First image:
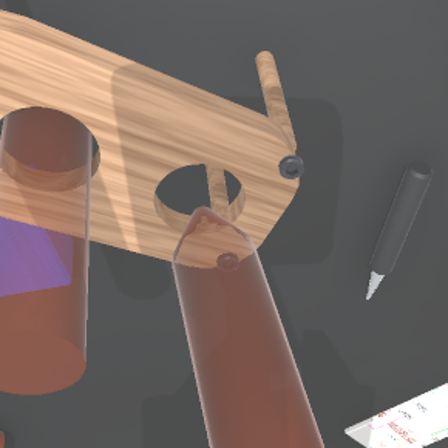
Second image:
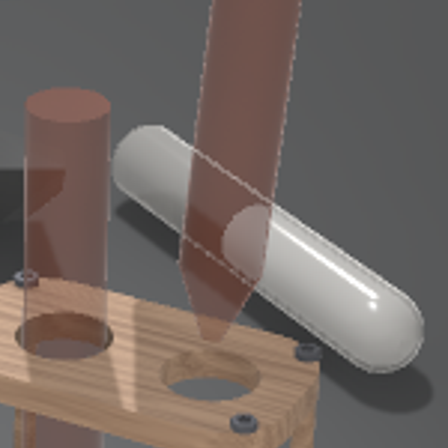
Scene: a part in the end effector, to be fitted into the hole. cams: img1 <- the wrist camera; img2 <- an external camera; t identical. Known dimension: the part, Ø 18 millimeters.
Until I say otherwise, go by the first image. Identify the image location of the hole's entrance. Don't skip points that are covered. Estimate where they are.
(200, 201)
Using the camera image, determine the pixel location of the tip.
(202, 214)
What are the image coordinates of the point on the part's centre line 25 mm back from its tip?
(222, 287)
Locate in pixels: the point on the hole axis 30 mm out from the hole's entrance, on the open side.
(211, 296)
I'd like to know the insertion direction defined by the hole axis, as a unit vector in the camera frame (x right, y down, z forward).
[-0.17, -0.79, 0.59]
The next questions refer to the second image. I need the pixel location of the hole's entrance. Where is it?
(210, 375)
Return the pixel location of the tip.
(211, 337)
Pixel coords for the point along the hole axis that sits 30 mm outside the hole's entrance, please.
(215, 248)
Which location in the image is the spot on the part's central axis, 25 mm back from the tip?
(226, 227)
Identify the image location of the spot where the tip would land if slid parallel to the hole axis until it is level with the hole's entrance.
(209, 369)
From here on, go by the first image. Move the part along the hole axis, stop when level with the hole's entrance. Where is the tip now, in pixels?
(199, 192)
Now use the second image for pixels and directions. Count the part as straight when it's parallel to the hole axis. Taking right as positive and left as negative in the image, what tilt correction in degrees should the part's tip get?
5°
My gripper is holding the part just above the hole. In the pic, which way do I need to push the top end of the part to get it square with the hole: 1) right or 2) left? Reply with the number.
2
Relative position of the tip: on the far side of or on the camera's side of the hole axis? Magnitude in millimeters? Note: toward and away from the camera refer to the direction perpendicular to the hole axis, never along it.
2.6 mm to the far side
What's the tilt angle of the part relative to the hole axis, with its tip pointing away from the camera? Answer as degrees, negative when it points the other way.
-6
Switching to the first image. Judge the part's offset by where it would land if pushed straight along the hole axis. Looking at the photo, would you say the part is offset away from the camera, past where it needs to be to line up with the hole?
No
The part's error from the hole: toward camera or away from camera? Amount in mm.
Toward camera, 2.6 mm.
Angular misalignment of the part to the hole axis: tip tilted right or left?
Left
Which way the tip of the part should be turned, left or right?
It should be turned to the right.
